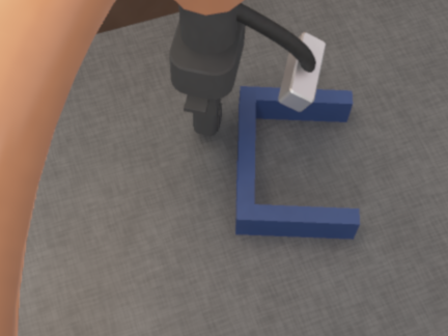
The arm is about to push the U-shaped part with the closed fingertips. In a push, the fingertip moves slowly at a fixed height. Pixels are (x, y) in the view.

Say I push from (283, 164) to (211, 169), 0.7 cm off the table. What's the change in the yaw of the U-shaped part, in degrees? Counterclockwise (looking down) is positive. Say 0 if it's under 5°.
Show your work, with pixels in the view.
In the view, it goes mostly left.
The center of mass is at (278, 160). Projected to the push's height, it's at (277, 164).
The push's line passes through the center of mass.
Pushing left, through the center of mass, slides it with almost no turn.
Answer: 0
